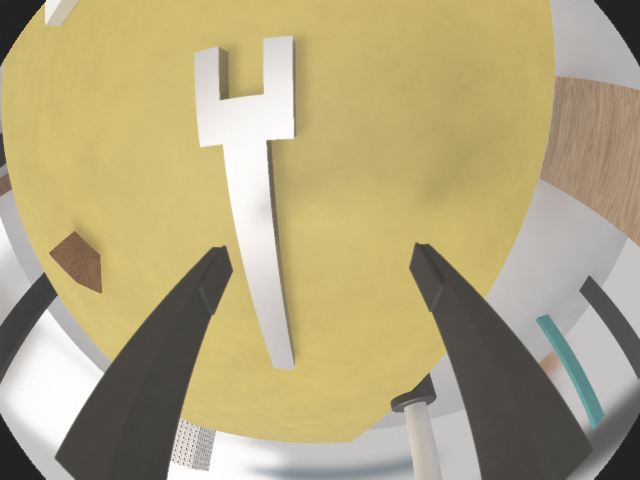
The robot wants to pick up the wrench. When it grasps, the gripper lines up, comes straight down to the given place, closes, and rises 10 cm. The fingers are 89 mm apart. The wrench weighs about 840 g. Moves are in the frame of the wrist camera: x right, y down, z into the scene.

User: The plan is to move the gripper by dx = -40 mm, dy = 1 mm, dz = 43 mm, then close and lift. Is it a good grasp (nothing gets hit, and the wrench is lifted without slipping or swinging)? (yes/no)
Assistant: yes
